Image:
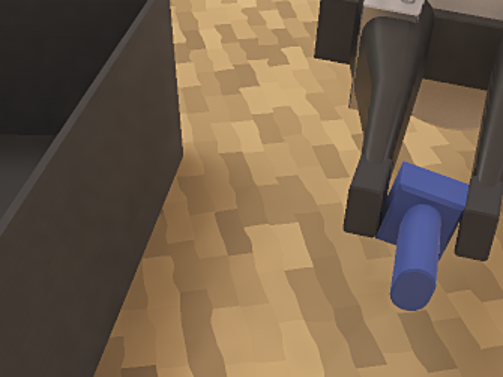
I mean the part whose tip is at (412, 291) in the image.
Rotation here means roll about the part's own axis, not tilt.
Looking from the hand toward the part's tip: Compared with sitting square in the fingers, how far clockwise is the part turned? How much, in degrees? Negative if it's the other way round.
-11.9
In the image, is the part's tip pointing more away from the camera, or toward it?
toward
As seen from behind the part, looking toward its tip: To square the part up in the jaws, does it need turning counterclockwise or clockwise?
clockwise
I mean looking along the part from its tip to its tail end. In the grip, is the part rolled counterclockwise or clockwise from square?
clockwise
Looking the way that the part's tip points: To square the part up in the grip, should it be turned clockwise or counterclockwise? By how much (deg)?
11.9° clockwise
